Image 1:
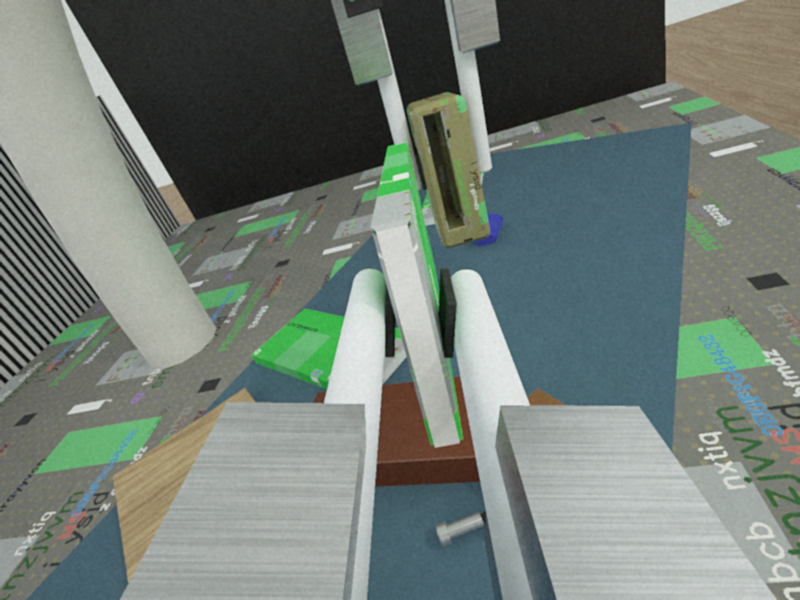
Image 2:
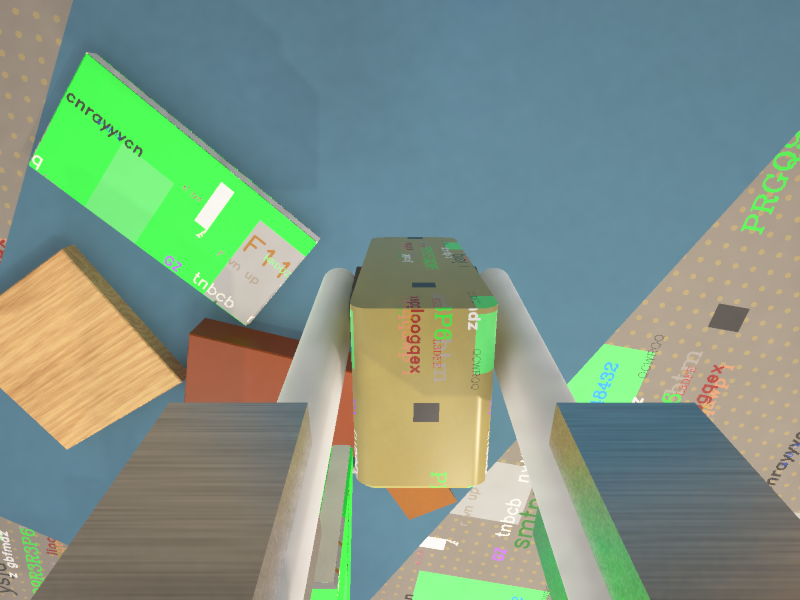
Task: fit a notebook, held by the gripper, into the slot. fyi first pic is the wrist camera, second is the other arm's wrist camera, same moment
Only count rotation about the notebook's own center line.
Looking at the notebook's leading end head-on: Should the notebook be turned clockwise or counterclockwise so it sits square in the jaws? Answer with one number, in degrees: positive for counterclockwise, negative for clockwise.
+14
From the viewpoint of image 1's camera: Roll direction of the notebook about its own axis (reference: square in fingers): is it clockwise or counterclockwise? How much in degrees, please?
Counterclockwise, 14°
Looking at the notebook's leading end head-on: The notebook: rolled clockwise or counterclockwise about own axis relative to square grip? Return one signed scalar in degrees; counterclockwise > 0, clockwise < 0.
-14
